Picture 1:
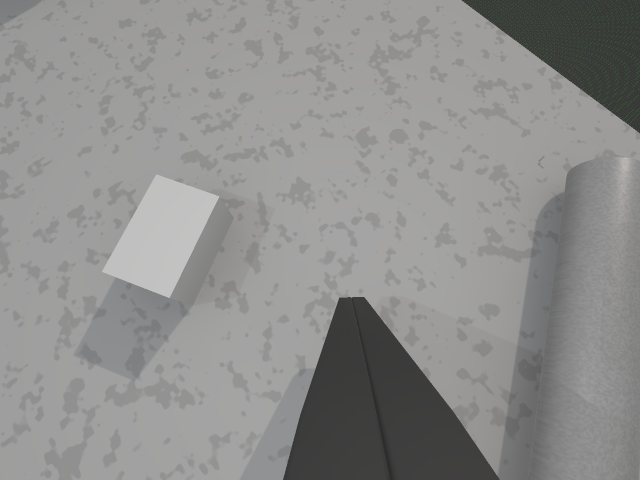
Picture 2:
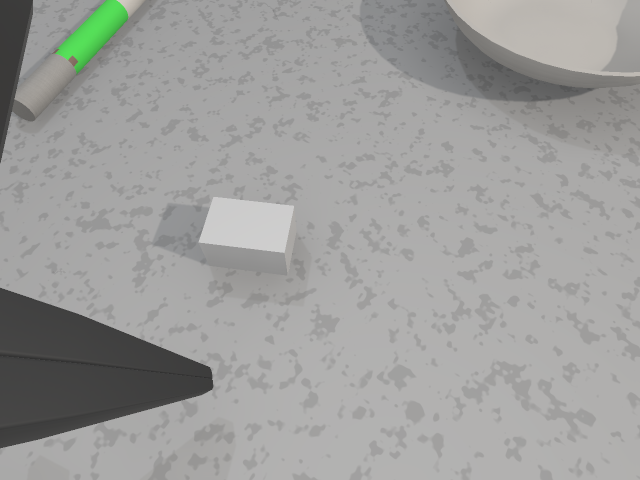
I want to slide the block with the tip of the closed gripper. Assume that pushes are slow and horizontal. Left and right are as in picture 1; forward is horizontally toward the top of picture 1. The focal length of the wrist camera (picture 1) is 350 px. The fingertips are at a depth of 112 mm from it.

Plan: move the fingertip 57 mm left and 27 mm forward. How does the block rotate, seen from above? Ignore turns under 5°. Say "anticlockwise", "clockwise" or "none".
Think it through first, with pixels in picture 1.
The push goes from (351, 303) to (182, 222).
In picture 1, it goes mostly left.
The center of mass is at (175, 241). Projected to the push's height, it's at (167, 236).
The push's line passes above the center of mass.
Pushing left, above the center of mass, turns it counterclockwise.
Answer: anticlockwise

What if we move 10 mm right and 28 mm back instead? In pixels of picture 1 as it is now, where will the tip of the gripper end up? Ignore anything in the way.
(387, 397)
